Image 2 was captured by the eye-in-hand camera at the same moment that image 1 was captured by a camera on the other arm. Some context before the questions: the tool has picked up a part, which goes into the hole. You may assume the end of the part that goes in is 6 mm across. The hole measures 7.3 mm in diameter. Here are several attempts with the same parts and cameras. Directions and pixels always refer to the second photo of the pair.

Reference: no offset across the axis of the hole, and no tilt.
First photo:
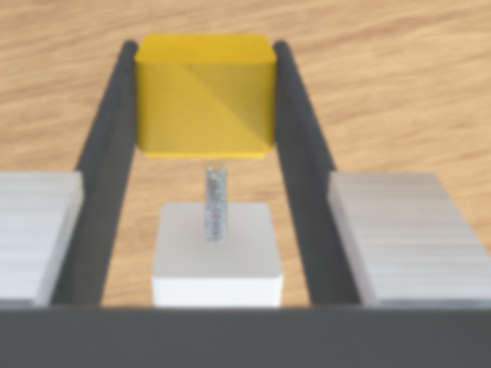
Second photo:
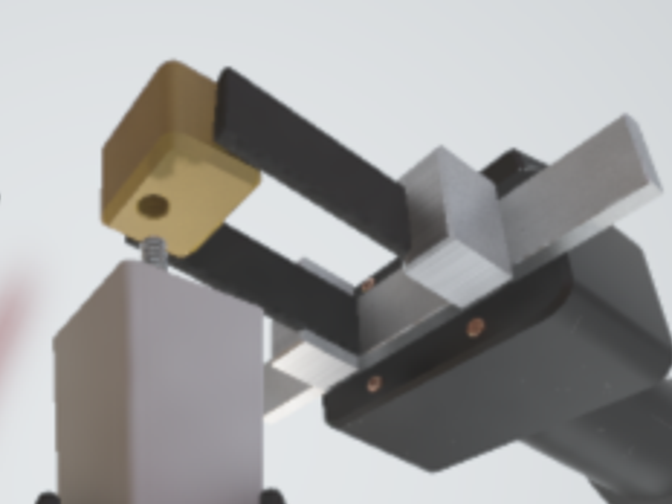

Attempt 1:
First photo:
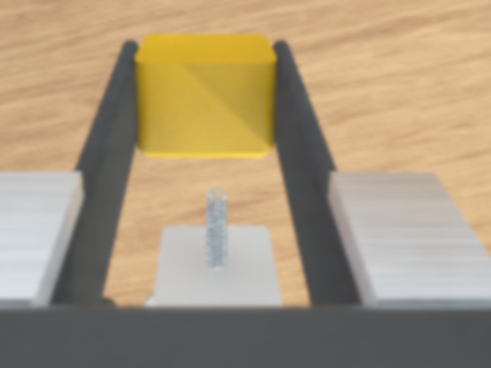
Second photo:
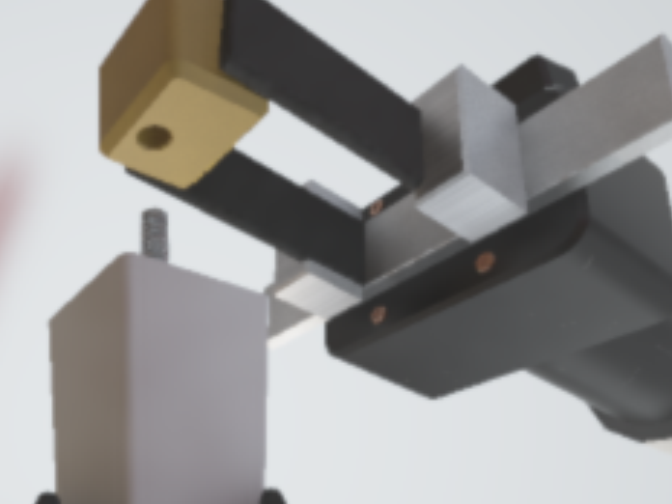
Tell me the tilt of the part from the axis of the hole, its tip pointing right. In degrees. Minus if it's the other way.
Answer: 0.3
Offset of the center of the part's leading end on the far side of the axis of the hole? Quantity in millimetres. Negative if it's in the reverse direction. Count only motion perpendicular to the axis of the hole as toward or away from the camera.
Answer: 0
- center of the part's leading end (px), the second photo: x=154, y=215
